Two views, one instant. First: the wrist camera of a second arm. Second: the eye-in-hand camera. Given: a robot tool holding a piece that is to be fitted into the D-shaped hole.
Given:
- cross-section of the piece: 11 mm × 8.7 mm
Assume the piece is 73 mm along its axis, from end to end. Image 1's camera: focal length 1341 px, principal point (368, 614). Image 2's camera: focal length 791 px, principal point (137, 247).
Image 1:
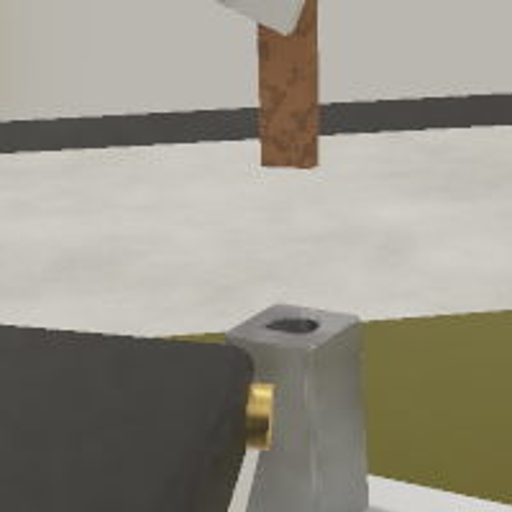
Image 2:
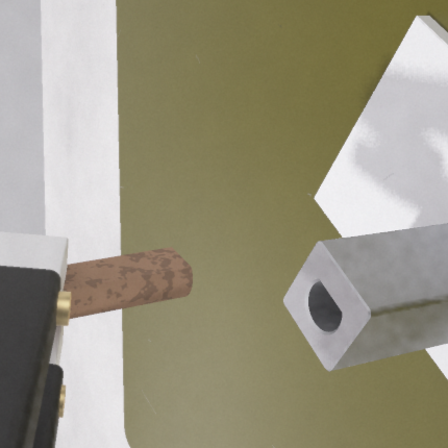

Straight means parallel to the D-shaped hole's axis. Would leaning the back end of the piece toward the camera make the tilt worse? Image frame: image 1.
No
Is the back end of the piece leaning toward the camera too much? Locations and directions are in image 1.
No
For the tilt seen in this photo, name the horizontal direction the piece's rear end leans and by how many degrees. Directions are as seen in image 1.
Right, 3°
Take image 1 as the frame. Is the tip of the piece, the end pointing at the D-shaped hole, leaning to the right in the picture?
No
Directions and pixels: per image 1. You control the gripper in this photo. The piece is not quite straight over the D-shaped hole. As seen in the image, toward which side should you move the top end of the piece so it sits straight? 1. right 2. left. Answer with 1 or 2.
2
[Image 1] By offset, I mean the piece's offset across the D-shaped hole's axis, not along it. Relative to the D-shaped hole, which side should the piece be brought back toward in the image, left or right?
Left
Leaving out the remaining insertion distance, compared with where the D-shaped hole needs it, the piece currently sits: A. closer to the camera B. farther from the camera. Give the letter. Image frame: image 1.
A
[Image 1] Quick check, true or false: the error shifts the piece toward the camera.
True
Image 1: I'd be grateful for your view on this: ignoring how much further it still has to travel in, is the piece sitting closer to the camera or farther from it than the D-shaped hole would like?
closer
